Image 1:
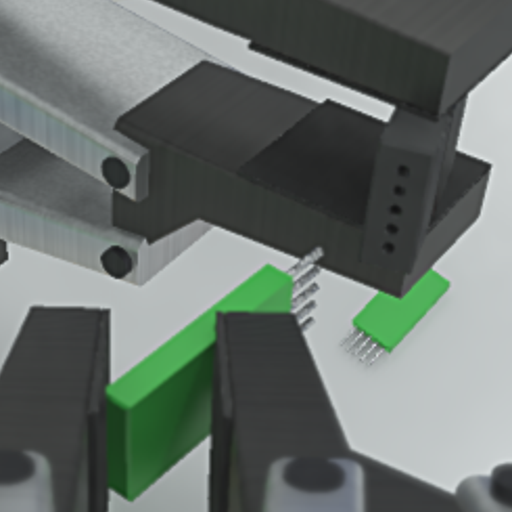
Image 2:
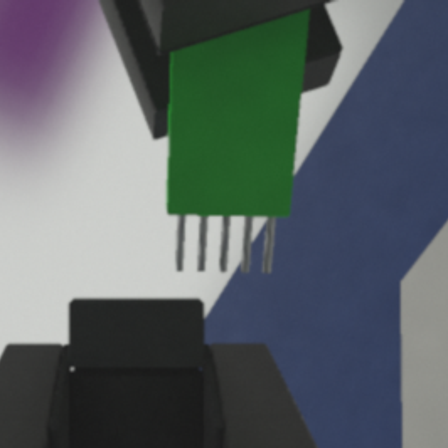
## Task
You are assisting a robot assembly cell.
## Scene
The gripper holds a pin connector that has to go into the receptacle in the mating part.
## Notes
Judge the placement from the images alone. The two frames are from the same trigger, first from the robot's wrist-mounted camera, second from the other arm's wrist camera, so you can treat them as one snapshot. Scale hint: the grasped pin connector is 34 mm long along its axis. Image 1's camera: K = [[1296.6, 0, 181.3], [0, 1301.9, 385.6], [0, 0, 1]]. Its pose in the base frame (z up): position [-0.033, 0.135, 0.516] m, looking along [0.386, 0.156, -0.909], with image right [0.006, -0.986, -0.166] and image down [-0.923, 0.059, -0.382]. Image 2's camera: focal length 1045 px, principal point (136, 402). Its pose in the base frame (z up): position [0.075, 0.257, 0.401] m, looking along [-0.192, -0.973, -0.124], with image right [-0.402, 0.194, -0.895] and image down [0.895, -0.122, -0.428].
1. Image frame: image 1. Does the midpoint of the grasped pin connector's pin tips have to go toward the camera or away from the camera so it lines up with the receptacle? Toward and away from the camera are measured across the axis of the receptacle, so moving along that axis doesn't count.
Toward
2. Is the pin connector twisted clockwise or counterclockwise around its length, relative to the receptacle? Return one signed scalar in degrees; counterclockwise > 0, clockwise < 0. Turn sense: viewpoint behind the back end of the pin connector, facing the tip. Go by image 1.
1.2
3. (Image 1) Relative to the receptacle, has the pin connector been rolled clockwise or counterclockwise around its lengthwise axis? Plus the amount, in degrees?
Counterclockwise, 1.2°
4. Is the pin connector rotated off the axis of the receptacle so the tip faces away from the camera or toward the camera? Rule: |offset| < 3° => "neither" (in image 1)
Toward
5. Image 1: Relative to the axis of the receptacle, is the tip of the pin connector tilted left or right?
Right
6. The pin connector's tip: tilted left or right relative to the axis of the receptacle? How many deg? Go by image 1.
Right, 19.3°
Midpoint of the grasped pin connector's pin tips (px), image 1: (315, 286)
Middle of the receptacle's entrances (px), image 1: (394, 211)
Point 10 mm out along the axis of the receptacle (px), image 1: (372, 263)
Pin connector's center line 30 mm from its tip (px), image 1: (140, 429)
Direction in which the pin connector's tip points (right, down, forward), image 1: [0.65, -0.52, 0.56]
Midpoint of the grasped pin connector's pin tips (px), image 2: (222, 270)
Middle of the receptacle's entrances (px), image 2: (136, 299)
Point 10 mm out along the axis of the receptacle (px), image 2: (136, 216)
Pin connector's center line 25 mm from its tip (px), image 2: (237, 47)
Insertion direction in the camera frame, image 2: [0.00, 0.99, 0.15]
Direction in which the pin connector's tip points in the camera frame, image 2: [-0.02, 0.88, 0.48]
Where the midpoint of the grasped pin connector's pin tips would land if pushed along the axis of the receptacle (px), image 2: (222, 302)
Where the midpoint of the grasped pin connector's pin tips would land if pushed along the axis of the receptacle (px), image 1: (324, 268)
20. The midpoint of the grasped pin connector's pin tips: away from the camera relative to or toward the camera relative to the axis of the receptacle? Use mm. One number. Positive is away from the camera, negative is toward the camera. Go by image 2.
-6
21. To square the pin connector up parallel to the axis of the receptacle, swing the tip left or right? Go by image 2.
Right
